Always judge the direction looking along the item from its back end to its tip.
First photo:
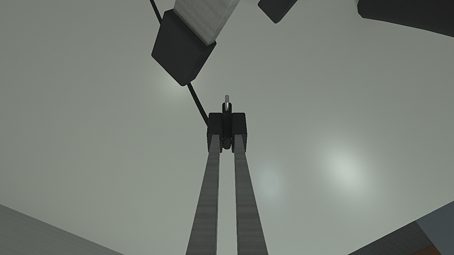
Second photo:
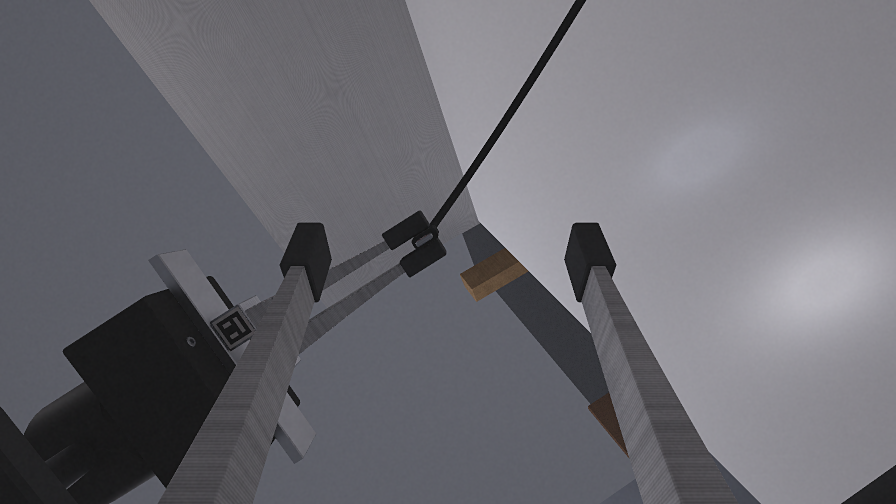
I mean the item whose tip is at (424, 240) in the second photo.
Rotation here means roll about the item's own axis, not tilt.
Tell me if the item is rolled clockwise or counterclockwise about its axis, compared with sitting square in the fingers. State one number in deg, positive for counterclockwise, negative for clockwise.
0
